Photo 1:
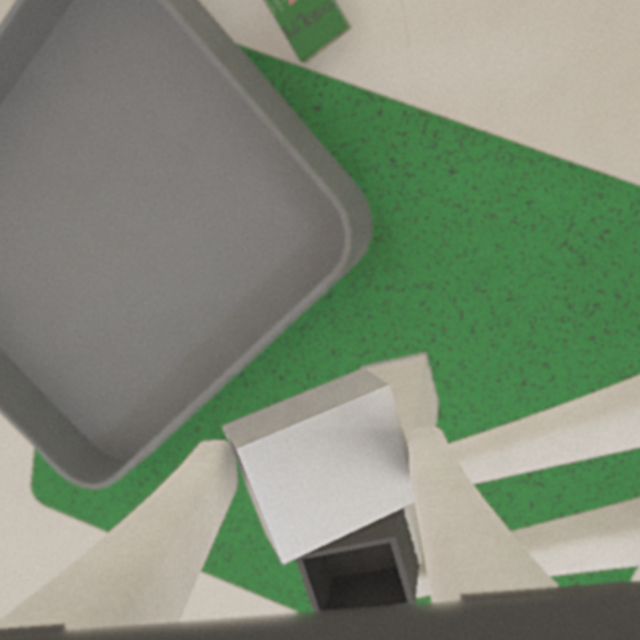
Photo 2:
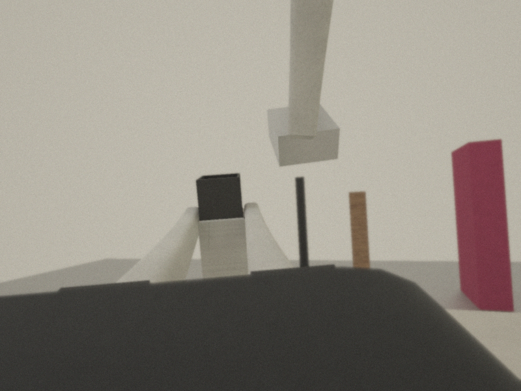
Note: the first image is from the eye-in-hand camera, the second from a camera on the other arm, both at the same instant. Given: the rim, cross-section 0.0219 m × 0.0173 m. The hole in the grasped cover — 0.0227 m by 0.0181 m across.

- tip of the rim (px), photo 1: [355, 581]
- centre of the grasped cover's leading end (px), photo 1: [314, 450]
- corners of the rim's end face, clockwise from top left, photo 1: [294, 556], [395, 536], [415, 606], [317, 623]
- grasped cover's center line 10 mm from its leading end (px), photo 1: [331, 469]
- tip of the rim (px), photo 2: [219, 176]
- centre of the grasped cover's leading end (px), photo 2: [300, 147]
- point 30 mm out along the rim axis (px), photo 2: [213, 103]
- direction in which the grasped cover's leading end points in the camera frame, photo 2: [0.08, 0.81, 0.58]
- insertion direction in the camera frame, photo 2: [0.07, 0.99, 0.15]
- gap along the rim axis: 9.9 mm
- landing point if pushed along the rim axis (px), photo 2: [301, 171]
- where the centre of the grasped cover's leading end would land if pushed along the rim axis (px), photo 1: [323, 430]

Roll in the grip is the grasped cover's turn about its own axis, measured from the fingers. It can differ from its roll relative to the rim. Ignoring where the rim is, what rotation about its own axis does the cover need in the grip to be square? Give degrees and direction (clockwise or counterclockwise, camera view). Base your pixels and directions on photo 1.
14° clockwise

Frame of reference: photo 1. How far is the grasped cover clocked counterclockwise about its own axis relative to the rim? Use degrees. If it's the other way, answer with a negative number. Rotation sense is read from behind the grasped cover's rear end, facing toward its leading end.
+2

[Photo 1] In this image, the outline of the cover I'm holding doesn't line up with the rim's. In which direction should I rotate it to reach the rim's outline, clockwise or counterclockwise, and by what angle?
Clockwise, 2°.

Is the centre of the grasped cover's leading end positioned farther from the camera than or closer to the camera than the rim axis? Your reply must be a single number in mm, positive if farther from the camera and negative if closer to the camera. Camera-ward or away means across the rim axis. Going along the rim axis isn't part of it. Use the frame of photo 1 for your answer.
-31.4

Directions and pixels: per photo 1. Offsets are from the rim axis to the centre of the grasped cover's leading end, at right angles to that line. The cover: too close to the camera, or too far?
Too close

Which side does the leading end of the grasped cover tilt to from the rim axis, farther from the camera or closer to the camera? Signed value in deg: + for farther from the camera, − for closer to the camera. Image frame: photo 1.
+12

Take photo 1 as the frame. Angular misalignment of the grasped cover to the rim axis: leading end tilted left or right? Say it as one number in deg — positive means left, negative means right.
+24

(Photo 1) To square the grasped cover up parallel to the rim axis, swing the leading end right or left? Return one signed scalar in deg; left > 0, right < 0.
-24

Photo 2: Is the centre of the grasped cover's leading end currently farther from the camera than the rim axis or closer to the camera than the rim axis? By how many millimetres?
1.2 mm closer

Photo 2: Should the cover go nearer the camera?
No
